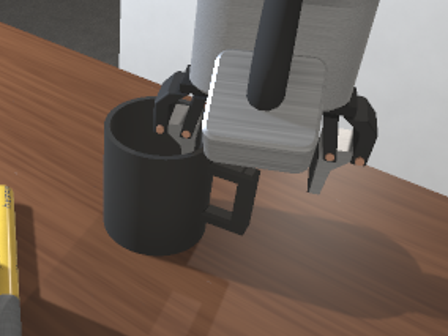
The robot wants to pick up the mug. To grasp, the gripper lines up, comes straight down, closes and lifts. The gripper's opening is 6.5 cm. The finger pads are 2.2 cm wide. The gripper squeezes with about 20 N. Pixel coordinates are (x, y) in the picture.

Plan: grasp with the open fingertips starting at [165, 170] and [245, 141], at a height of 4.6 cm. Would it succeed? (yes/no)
yes
